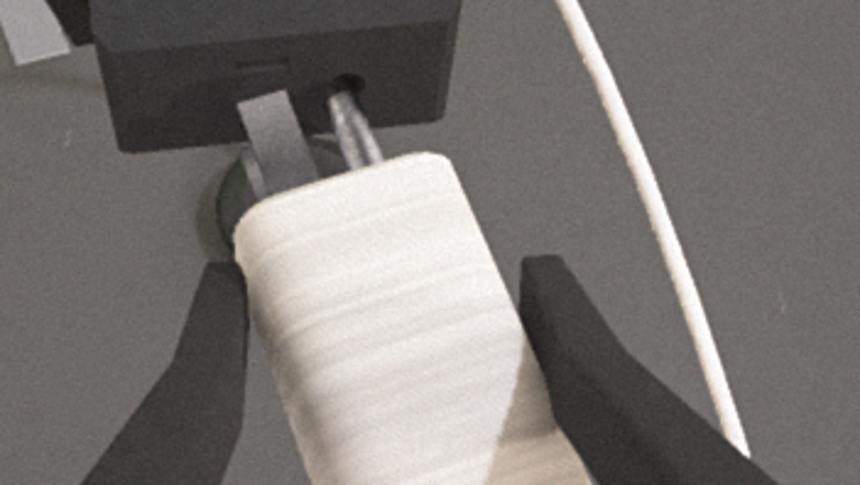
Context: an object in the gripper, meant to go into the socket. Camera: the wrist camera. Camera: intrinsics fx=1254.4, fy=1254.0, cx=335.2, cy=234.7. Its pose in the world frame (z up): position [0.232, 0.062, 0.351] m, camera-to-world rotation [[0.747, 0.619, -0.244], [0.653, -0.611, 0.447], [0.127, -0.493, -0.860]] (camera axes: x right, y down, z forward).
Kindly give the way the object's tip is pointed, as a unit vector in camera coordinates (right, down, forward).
[-0.34, -0.87, 0.35]

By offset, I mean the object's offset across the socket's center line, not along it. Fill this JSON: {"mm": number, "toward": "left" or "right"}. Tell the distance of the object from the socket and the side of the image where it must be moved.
{"mm": 1.1, "toward": "right"}

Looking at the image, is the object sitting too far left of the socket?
Yes

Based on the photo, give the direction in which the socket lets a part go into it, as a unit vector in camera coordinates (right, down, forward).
[-0.14, -0.85, 0.51]

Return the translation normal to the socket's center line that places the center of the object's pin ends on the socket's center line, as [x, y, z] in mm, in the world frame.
[0.8, 0.9, -0.9]

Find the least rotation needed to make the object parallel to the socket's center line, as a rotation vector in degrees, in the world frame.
[-4, -5, -13]

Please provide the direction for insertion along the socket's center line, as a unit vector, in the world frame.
[-0.75, 0.66, -0.03]

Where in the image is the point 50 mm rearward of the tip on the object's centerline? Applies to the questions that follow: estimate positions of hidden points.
(438, 467)

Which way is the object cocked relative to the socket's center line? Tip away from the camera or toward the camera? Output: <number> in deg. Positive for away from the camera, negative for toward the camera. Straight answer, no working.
-9

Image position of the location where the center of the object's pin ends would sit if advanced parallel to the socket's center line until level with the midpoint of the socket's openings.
(293, 87)

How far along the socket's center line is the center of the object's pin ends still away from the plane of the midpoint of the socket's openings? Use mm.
3.8 mm

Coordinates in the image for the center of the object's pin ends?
(297, 110)

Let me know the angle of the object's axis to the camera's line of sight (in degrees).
63°

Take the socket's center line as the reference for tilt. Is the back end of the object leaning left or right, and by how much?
Right, 11°

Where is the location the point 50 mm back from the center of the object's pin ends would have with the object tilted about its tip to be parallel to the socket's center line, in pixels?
(353, 470)

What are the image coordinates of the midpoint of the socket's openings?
(302, 91)

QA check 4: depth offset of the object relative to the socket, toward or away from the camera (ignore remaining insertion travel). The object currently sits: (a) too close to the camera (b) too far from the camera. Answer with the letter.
a

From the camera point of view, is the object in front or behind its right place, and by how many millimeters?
In front, 1.1 mm
